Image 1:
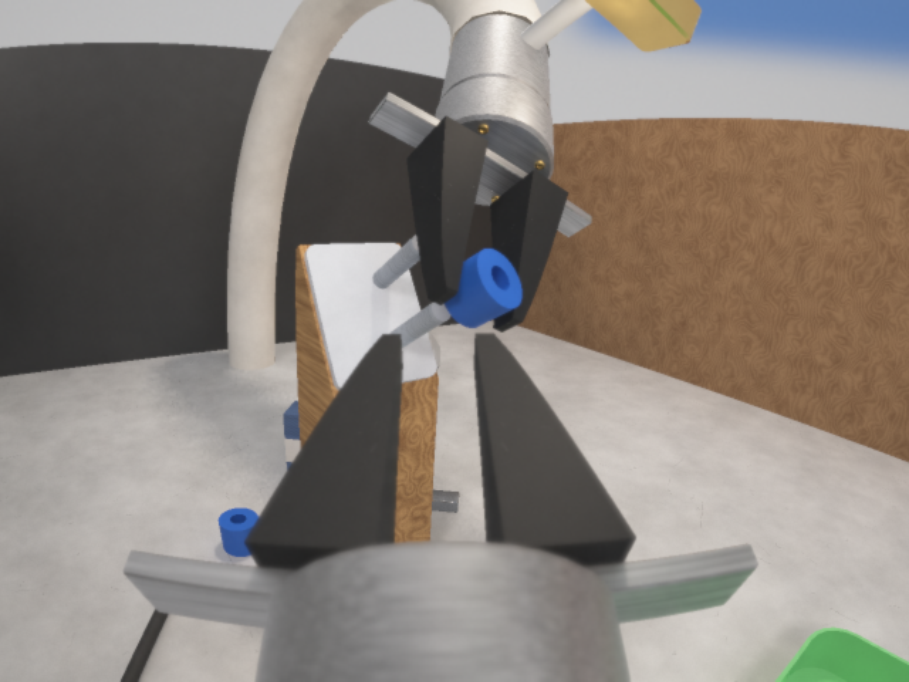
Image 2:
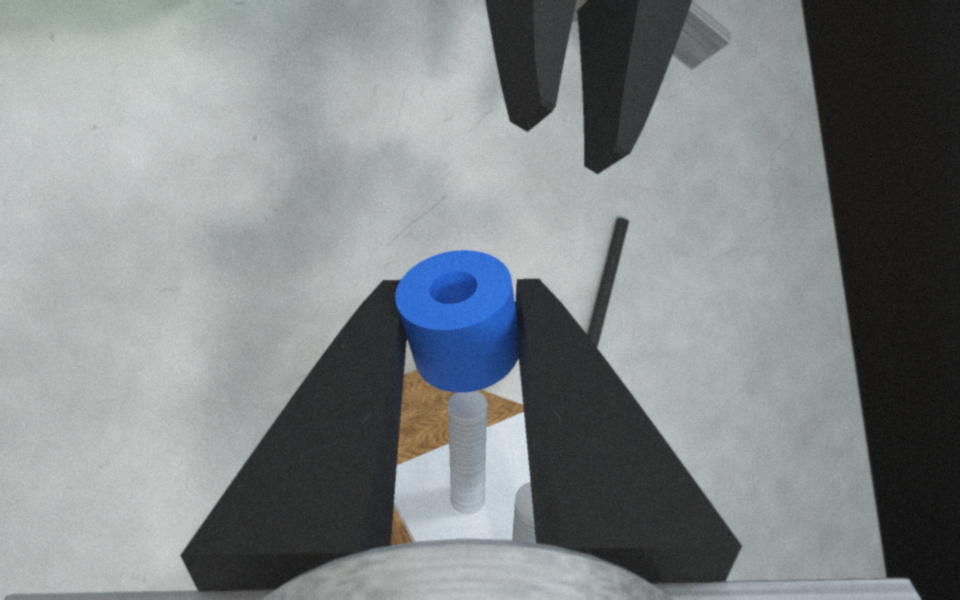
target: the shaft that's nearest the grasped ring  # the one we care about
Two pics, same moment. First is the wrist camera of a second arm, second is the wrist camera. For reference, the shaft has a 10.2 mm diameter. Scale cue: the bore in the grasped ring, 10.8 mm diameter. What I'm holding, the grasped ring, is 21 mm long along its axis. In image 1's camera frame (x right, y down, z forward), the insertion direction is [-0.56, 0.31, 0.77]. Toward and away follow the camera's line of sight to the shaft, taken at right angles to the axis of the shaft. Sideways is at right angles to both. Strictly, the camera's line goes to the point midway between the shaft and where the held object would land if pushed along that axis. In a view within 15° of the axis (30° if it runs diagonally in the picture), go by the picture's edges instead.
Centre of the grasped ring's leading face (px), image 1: [463, 299]
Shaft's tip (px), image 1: [441, 310]
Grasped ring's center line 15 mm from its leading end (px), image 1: [489, 284]
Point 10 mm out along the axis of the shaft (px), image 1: [454, 301]
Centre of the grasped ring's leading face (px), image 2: [467, 350]
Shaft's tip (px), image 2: [467, 403]
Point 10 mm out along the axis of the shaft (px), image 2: [467, 375]
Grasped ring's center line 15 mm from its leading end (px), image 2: [457, 306]
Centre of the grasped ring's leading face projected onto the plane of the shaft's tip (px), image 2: [467, 399]
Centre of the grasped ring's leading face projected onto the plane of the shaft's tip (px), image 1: [441, 313]
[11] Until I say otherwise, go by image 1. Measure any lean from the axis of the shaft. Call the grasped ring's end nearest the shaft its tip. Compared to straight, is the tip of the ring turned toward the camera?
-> Yes
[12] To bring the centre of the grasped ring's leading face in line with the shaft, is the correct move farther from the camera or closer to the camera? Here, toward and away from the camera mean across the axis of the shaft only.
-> Farther
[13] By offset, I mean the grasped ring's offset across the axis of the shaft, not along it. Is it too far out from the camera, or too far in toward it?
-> Too far in toward the camera, 1 mm.
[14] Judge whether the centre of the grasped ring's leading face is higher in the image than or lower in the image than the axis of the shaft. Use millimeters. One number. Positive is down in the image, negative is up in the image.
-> 1
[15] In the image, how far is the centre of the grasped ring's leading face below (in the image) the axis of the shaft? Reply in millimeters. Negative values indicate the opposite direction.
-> 1
